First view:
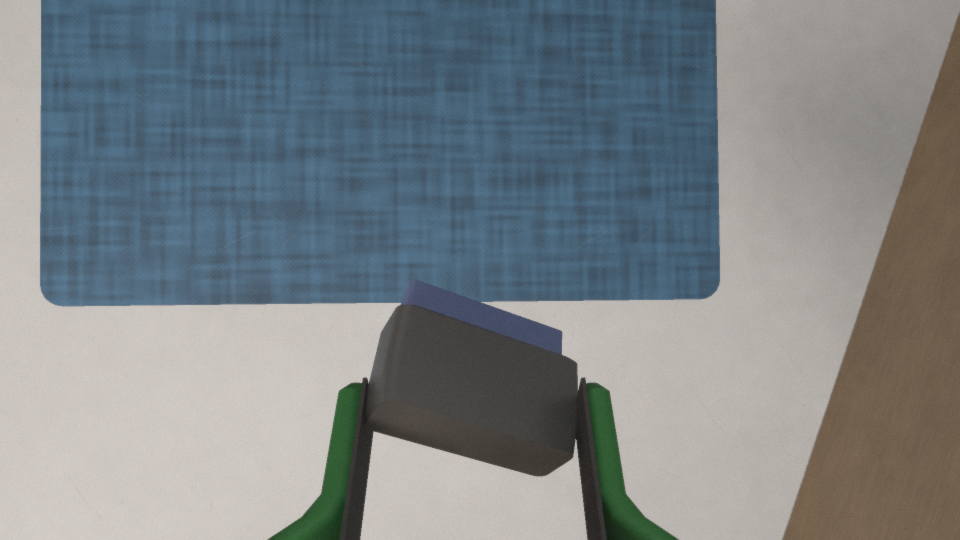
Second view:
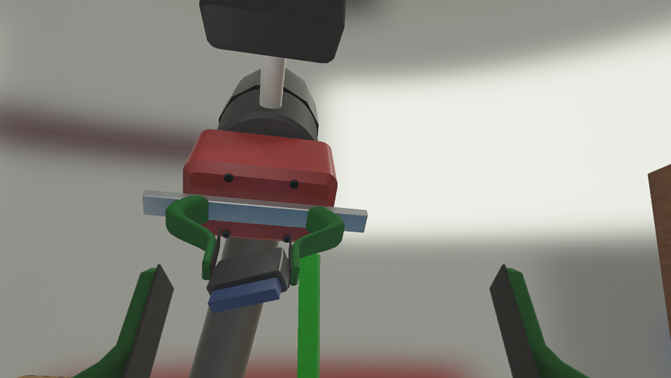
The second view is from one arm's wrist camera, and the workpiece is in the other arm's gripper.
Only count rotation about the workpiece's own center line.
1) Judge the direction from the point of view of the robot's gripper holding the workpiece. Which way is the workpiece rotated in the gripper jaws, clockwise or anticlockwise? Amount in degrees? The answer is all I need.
24° clockwise
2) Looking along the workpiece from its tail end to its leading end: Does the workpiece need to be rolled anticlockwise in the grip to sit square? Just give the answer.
yes
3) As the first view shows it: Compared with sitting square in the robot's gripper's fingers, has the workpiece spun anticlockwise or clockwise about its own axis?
clockwise
